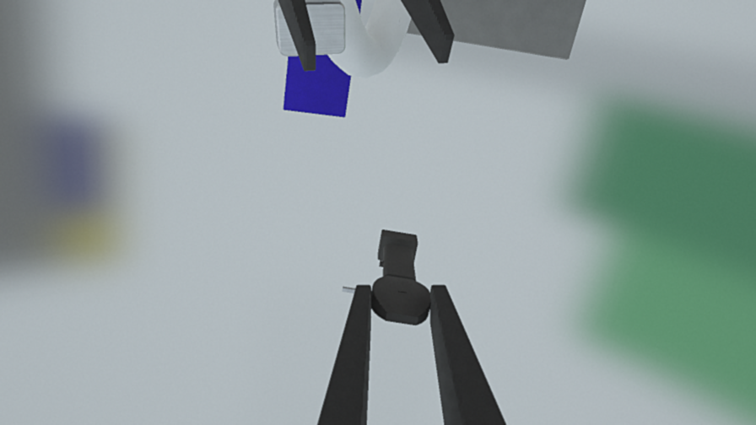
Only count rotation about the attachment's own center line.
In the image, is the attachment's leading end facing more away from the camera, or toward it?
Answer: Away
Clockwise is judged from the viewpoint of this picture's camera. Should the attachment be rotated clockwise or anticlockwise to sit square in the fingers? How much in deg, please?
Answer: 10 deg anticlockwise
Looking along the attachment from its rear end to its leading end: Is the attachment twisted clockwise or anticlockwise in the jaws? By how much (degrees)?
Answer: 10 deg clockwise
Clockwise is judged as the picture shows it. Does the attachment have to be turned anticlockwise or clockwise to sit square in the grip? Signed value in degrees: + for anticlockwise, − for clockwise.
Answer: 10
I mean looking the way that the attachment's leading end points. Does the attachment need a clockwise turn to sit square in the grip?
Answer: No
